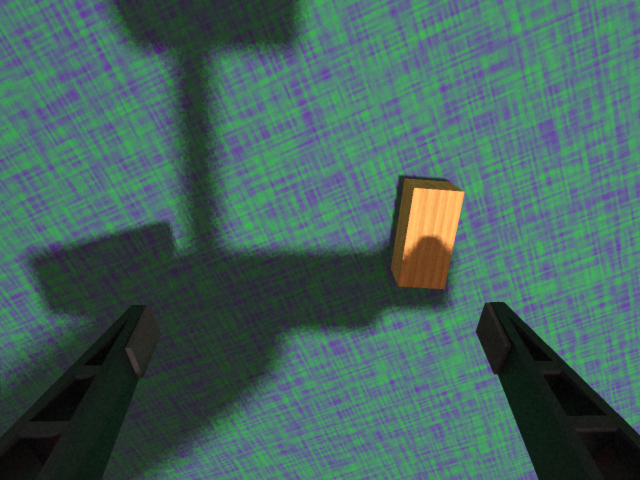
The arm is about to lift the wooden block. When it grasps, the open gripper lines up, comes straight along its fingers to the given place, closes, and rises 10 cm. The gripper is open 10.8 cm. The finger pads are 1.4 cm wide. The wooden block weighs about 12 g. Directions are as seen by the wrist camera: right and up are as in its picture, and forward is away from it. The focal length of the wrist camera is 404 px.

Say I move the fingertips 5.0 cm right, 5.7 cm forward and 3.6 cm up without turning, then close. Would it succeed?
Yes

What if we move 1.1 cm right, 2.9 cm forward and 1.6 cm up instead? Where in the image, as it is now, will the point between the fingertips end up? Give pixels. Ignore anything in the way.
(344, 264)

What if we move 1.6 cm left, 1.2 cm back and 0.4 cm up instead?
(265, 314)

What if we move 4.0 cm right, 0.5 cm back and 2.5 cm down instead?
(442, 400)

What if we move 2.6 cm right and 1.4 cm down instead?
(395, 359)

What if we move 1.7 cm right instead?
(369, 318)

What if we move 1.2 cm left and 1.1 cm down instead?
(283, 350)
